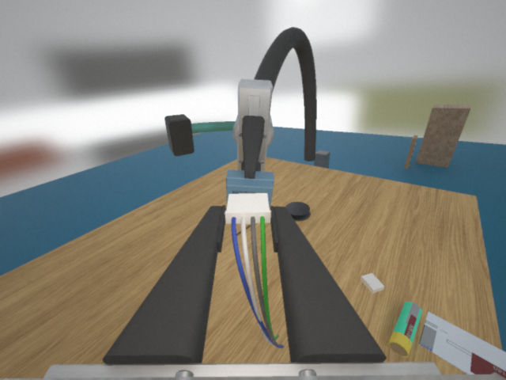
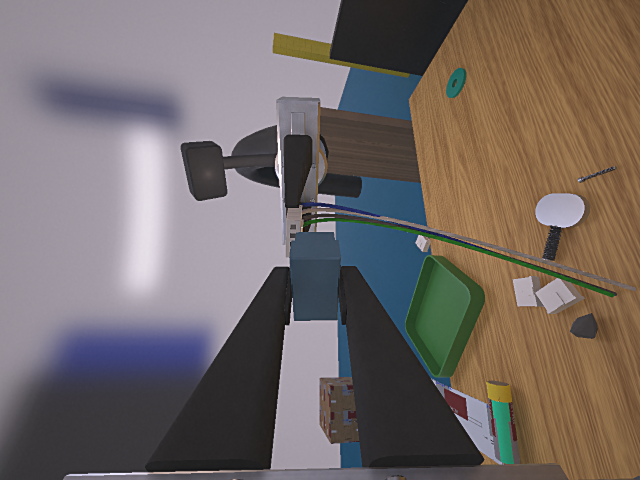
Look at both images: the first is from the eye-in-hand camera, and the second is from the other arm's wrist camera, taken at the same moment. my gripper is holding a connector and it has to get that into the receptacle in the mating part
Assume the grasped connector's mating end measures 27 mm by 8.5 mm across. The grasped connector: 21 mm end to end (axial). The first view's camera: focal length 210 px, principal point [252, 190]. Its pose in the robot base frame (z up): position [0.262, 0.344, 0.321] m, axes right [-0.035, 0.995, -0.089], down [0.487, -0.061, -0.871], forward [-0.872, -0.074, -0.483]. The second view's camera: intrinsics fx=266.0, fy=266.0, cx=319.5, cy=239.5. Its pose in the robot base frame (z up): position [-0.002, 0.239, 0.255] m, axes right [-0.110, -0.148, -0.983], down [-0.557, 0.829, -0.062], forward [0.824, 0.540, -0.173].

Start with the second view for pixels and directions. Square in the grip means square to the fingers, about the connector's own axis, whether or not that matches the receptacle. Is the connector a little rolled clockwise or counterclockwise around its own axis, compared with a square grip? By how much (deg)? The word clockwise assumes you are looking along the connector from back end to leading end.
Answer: counterclockwise, 2 degrees
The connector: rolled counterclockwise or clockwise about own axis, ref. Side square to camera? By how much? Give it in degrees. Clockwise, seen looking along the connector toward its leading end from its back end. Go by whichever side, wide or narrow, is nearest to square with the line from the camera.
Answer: clockwise, 5 degrees
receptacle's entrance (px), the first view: [249, 196]
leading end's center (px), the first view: [248, 198]
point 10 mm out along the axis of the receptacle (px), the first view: [248, 203]
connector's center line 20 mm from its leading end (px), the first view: [248, 216]
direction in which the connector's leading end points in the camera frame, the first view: [-0.01, -0.57, 0.82]
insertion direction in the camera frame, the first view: [0.03, -0.57, 0.82]
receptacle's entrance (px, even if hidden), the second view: [315, 261]
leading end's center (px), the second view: [292, 240]
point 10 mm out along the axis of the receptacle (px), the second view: [315, 250]
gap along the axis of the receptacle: 21 mm
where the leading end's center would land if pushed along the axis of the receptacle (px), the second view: [290, 261]
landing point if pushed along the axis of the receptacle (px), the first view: [249, 182]
